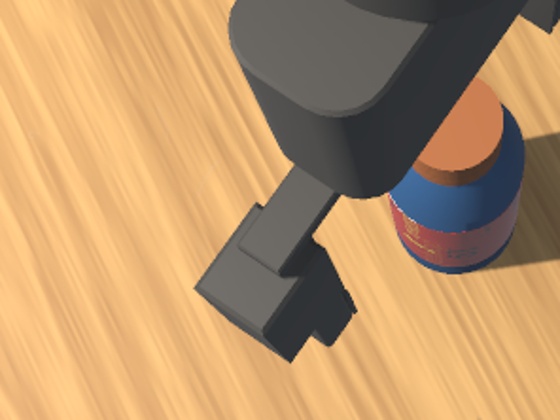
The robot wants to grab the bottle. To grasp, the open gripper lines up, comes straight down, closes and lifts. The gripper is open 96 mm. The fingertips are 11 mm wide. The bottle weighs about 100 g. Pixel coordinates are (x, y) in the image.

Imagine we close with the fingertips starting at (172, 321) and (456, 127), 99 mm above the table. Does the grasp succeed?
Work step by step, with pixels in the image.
Way in: a finger hits the bottle at (496, 94).
Answer: No
